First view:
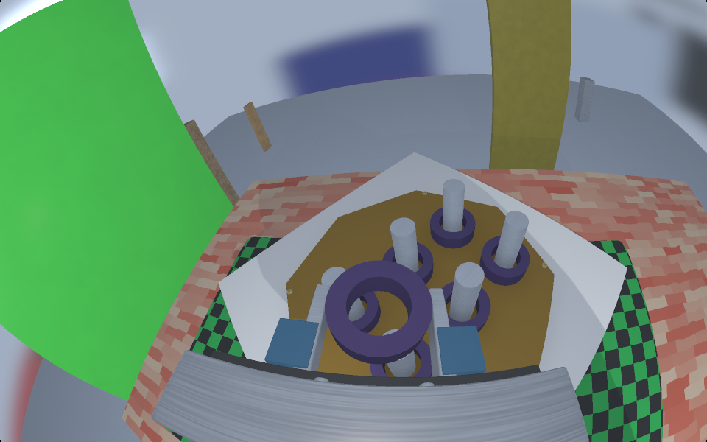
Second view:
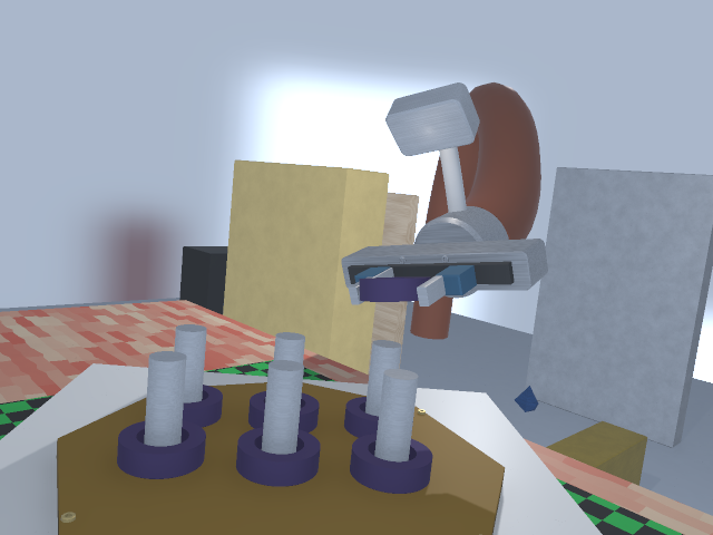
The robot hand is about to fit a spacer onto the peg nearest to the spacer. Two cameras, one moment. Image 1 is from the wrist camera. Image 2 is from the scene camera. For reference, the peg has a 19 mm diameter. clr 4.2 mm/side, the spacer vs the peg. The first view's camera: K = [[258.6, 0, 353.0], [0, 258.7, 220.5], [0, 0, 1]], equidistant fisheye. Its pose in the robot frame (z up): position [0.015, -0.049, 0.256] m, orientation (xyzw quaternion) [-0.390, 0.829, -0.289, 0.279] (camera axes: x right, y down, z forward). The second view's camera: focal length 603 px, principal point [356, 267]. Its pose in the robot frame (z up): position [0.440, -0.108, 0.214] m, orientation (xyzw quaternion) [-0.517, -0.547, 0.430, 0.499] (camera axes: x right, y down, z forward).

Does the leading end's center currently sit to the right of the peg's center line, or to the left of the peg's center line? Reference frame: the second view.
right
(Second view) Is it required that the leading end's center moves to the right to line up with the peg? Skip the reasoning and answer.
no
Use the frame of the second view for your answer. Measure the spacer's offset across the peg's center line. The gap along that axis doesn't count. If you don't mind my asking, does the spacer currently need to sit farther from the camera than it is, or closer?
farther
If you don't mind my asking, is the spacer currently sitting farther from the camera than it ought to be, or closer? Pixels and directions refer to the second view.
closer
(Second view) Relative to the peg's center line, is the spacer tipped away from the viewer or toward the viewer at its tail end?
away
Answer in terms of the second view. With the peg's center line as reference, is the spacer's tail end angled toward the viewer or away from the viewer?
away
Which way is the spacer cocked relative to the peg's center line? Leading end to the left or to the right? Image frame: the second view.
right
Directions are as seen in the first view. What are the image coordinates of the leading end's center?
[378, 316]
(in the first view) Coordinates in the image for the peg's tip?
[395, 344]
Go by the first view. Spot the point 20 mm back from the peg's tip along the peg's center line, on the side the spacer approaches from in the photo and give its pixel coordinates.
[391, 332]
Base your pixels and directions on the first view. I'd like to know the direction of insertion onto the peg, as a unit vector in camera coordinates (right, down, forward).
[0.24, 0.70, 0.68]
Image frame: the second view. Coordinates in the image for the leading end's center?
[395, 299]
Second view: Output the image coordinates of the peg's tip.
[387, 343]
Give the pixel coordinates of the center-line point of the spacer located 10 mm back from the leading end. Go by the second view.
[394, 283]
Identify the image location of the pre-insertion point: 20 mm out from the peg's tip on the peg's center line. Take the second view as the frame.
[390, 313]
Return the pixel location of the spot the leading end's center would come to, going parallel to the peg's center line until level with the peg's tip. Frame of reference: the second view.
[390, 346]
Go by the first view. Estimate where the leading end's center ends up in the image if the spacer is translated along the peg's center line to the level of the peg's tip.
[386, 338]
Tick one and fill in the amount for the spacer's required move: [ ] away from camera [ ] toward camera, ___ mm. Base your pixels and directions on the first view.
Toward camera, 5 mm
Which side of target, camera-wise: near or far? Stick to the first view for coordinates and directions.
Far.
